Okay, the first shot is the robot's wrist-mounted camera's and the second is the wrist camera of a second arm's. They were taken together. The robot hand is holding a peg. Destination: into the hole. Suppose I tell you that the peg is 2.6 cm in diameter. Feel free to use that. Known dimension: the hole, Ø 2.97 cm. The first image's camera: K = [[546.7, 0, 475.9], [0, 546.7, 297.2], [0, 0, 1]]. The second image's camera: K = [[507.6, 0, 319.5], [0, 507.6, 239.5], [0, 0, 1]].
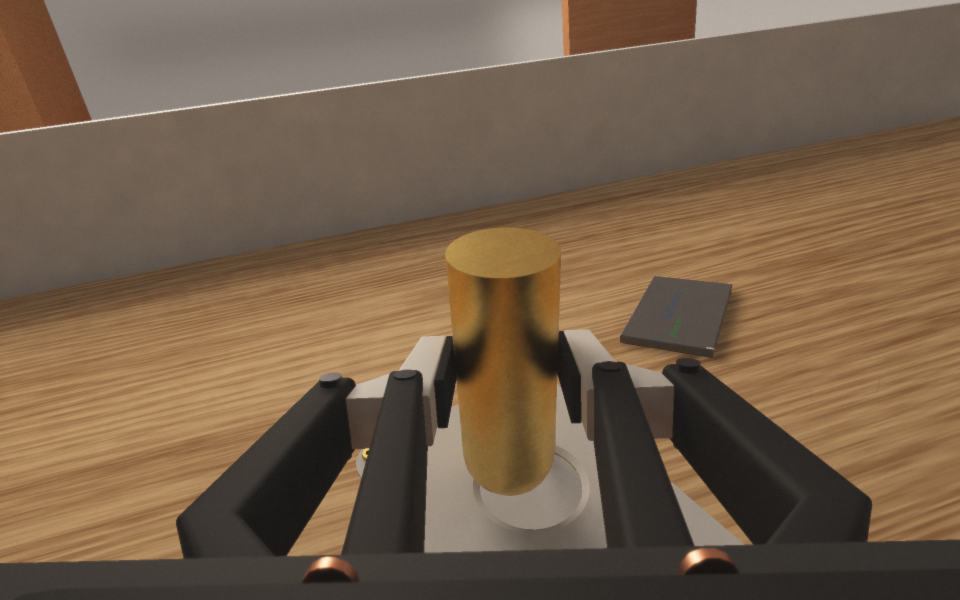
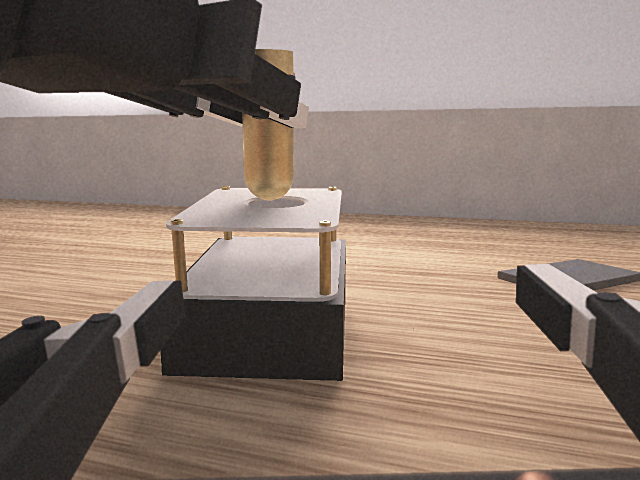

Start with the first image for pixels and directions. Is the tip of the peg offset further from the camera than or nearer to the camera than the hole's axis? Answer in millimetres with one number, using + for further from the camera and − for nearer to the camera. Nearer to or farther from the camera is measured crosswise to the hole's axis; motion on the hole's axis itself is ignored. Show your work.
The first image: leading end at (509, 478), hole at (530, 482)
The second image: leading end at (269, 199), hole at (276, 201)
Let g be the gap along the axis, d the offset away from the first image's camera, and s the offset to the right in the first image
s ≈ -6.1 mm
In the first image it looks 1.1 mm out along the axis: 0.65 g + 0.76 d + 0.02 s = 1.1
In the second image it looks 1.2 mm out along the axis: 0.98 g + 0.14 d - 0.12 s = 1.2
Solving: g = 0.3 mm, d = 1.4 mm
=> 1.4
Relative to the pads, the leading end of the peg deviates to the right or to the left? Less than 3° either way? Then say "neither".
neither
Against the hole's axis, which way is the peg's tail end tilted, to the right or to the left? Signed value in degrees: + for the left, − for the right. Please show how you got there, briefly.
Leading end at (509, 478)
50 mm back along its center line: (505, 338)
If it were straight, that would be at (502, 338)
The difference has a component of 3.0 px to the right
At about 4.04 px/mm, that's 3.0 / 4.04 = 0.7 mm
Its tail end leans asin(0.7 / 50) = 1° that way, so its leading end points to the left
=> -1
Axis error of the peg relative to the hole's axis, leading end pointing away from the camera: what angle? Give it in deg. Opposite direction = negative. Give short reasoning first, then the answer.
If it were straight, the peg would be seen about 41° from end-on
It's seen about 41° from end-on
Its tail end leans 41 - 41 = 0°
=> 0
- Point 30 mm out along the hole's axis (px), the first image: (528, 404)
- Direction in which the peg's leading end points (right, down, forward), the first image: [0.05, 0.86, 0.51]
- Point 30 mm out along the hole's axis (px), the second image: (274, 143)
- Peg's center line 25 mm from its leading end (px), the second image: (268, 152)
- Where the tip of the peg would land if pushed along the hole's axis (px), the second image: (269, 199)
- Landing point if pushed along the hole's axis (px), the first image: (509, 479)
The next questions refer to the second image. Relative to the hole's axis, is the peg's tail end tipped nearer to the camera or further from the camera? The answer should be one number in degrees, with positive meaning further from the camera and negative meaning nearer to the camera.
-1
